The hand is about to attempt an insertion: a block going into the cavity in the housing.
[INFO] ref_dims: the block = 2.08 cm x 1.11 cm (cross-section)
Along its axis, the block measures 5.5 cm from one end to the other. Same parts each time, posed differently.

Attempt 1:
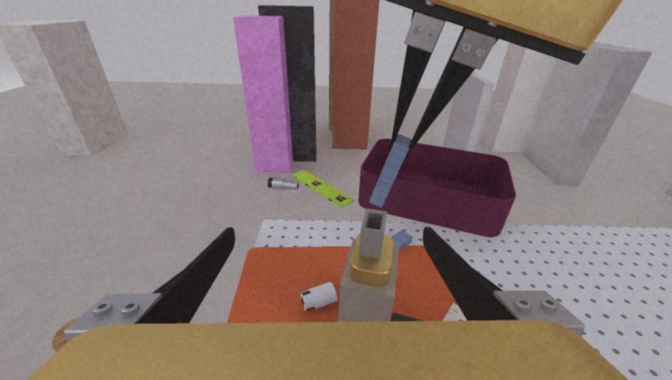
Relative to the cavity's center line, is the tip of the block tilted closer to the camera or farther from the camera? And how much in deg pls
farther, 1°
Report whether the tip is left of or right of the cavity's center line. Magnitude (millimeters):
right, 0.4 mm
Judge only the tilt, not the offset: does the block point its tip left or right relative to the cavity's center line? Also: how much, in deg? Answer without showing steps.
left, 14°
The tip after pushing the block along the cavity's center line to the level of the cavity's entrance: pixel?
[375, 215]
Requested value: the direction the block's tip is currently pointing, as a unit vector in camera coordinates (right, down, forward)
[-0.26, 0.77, 0.58]
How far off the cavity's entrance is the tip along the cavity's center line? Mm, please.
18.2 mm

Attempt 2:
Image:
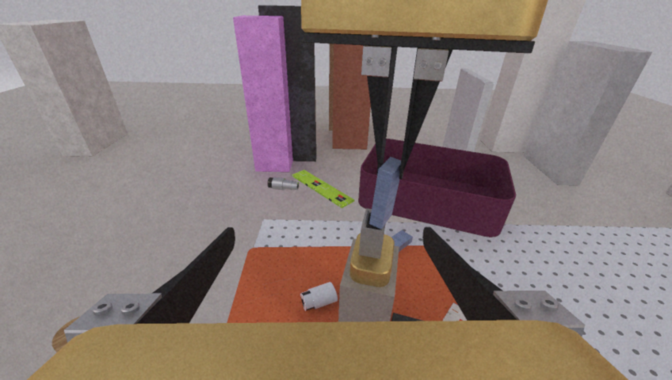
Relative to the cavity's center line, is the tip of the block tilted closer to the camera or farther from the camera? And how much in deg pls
farther, 4°
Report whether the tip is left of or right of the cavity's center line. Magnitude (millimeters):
right, 5.1 mm
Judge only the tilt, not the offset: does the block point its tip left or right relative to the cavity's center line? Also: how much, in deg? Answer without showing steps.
left, 3°
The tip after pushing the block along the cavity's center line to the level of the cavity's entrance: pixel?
[380, 220]
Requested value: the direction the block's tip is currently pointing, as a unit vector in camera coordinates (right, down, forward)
[-0.05, 0.79, 0.61]
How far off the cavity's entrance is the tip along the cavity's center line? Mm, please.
1.0 mm

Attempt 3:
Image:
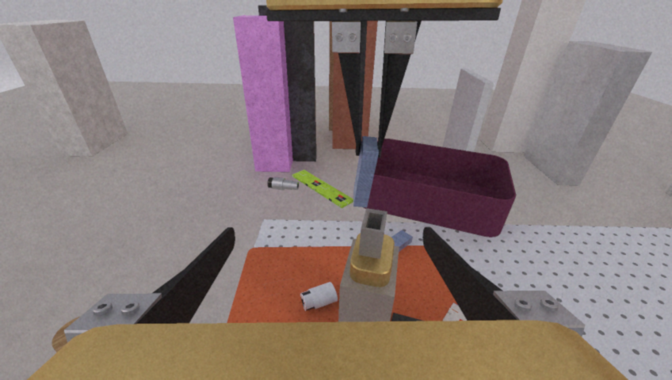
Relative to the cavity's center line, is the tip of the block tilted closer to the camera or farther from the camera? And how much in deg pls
farther, 8°
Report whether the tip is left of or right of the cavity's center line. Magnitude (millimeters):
left, 14.1 mm
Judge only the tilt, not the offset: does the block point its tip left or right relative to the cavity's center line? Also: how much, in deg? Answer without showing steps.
left, 5°
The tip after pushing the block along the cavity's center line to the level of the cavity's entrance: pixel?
[358, 212]
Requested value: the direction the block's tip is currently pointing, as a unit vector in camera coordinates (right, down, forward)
[-0.08, 0.75, 0.66]
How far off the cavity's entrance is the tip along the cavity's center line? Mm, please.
14.5 mm

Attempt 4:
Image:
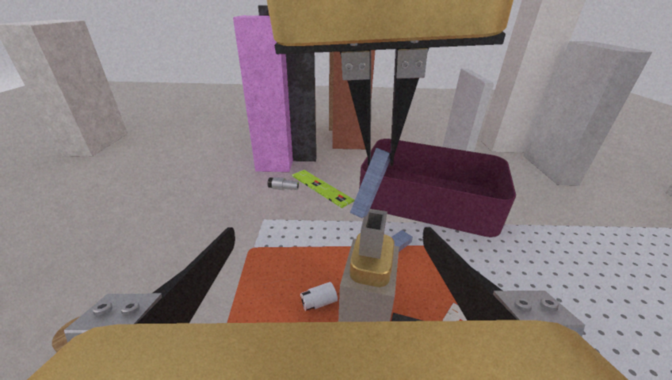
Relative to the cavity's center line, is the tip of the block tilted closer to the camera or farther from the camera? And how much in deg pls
closer, 28°
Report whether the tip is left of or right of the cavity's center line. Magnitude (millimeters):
left, 13.8 mm
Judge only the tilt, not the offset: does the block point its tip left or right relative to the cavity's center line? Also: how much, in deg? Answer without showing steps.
left, 17°
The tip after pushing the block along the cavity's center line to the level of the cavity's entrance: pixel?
[357, 222]
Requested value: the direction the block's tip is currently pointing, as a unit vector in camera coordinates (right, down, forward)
[-0.37, 0.92, 0.12]
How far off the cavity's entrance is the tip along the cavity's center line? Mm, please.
8.6 mm

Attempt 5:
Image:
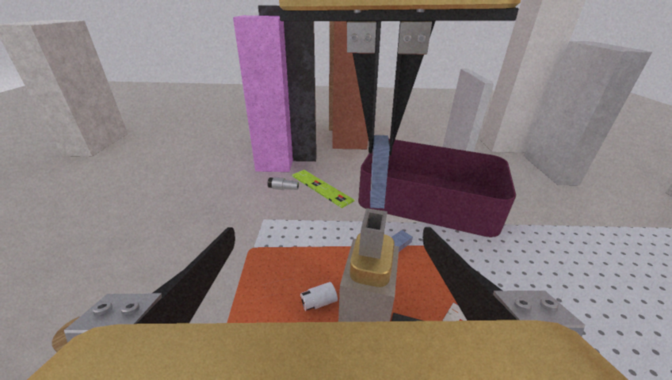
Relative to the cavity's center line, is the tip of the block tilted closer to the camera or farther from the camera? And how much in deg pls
farther, 1°
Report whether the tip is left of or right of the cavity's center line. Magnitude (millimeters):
right, 0.3 mm
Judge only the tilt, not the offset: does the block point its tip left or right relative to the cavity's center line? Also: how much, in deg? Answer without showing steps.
right, 2°
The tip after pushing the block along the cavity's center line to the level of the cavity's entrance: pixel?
[375, 214]
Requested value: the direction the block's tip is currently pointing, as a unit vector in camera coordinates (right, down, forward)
[0.02, 0.84, 0.55]
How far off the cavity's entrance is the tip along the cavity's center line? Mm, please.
14.7 mm

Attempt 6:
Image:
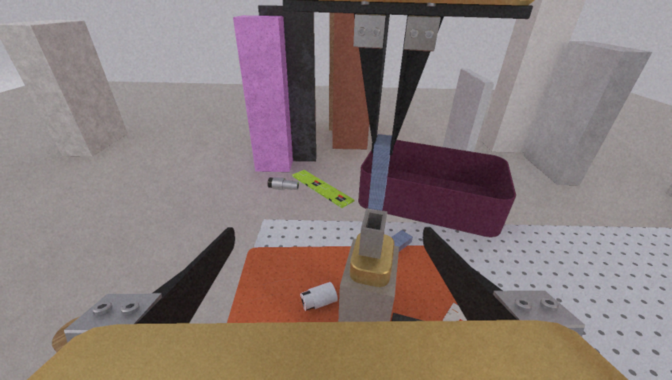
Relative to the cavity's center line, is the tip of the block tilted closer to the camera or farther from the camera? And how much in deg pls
0°
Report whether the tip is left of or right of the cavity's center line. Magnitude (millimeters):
0.0 mm
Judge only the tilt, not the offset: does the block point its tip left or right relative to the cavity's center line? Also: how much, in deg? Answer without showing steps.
0°
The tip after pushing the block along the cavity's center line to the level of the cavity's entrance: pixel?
[374, 219]
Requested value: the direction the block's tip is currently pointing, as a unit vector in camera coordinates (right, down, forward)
[-0.02, 0.84, 0.54]
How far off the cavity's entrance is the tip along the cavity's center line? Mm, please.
17.8 mm

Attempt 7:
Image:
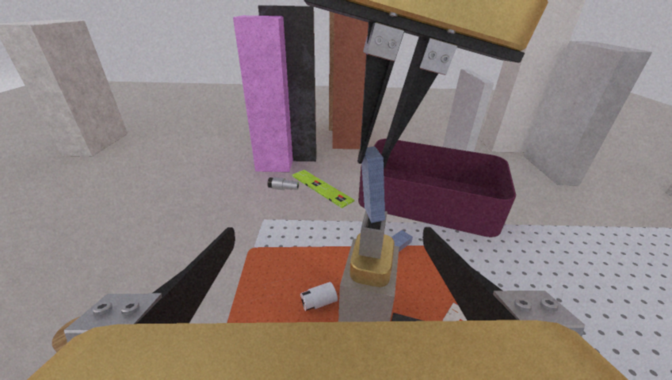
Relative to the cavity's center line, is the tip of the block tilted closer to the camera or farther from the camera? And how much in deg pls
0°
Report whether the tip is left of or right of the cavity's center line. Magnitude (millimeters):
left, 0.5 mm
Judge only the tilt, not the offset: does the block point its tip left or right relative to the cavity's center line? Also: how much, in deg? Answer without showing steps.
right, 8°
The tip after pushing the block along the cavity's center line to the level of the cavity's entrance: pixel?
[373, 224]
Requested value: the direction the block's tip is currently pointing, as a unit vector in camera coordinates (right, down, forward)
[0.11, 0.85, 0.51]
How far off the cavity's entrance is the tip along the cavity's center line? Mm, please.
10.3 mm

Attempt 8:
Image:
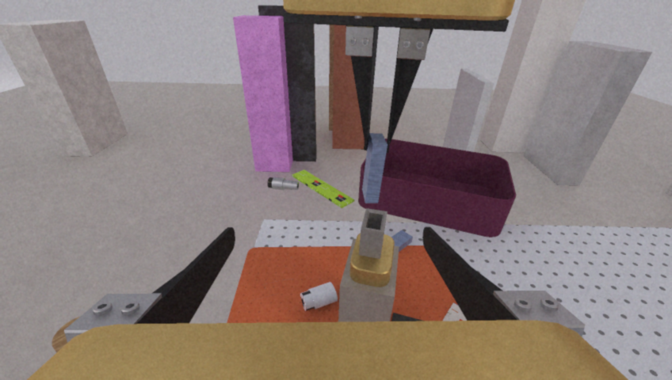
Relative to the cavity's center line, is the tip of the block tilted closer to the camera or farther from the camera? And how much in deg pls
0°
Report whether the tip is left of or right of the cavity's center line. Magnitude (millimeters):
left, 6.2 mm
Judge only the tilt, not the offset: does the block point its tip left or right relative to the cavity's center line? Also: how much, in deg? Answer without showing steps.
left, 2°
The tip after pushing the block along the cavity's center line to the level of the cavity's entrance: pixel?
[368, 206]
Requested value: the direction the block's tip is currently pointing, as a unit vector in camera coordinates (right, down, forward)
[-0.05, 0.83, 0.55]
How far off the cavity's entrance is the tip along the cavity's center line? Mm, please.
11.3 mm
